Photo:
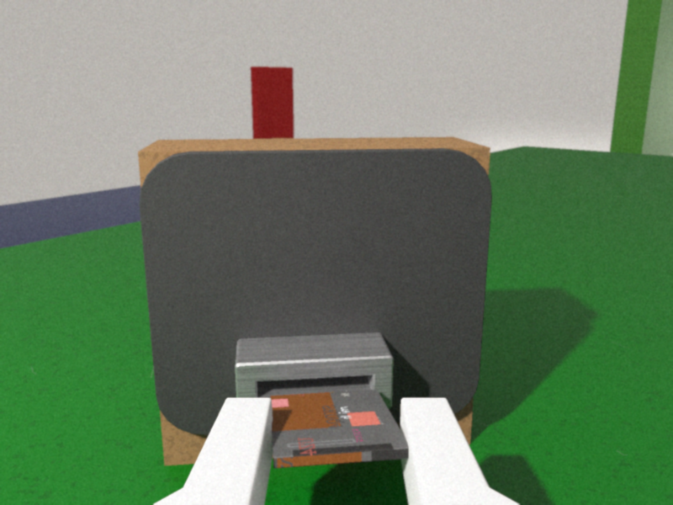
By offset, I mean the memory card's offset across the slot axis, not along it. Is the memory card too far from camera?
Yes

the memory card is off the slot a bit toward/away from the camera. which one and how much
away, 1.8 mm

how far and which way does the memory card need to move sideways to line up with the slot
1.5 mm left

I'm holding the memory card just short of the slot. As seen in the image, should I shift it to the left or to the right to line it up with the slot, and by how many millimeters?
To the left, 1.5 mm

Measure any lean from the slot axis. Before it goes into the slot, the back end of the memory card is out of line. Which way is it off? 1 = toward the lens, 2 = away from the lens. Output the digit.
1

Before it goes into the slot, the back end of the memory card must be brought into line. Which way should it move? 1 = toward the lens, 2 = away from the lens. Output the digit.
2

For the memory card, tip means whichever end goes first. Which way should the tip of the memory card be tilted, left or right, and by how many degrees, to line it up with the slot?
Right, 2 degrees

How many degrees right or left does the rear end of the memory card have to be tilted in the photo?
2° left.

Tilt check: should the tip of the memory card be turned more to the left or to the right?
right
